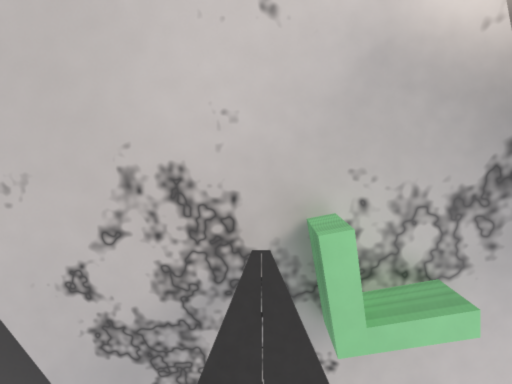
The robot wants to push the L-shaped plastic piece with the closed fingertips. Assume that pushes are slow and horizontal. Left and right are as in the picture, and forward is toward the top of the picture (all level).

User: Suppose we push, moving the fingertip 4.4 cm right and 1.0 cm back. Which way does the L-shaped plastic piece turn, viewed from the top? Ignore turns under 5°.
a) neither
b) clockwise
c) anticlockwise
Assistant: b
